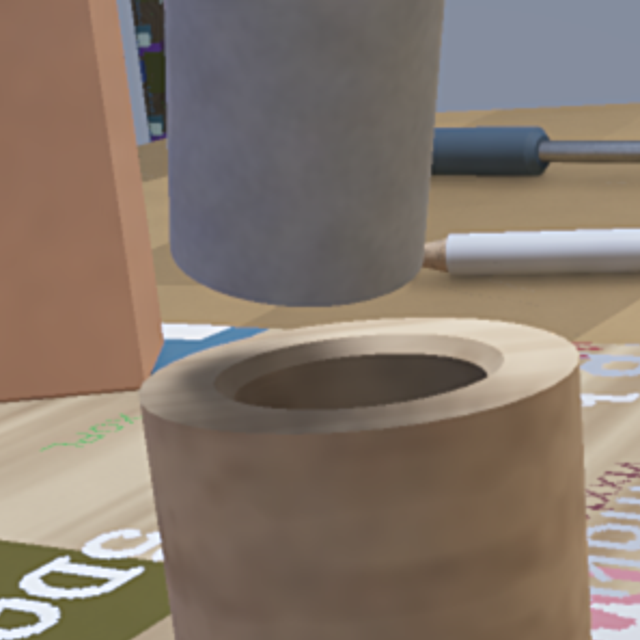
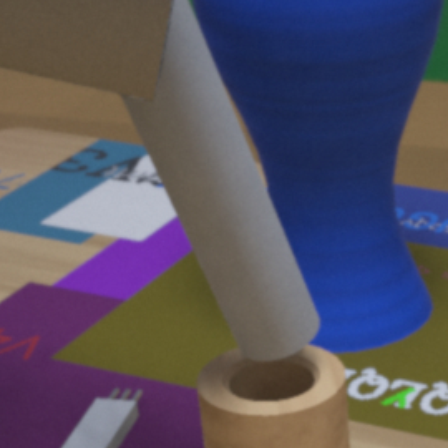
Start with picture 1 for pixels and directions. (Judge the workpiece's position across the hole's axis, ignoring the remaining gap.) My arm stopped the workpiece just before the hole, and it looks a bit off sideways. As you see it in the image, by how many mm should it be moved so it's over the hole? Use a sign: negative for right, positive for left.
-2.9 mm

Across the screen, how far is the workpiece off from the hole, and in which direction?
2.9 mm to the left

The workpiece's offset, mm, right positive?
-2.9 mm

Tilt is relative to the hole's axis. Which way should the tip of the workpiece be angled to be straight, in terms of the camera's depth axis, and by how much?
Toward the camera, 15.9°

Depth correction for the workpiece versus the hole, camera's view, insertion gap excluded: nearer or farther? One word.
nearer

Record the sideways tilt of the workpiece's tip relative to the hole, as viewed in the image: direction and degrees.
Left, 7.5°

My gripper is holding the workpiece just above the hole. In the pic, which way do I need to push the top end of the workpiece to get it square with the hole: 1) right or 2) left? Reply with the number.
2
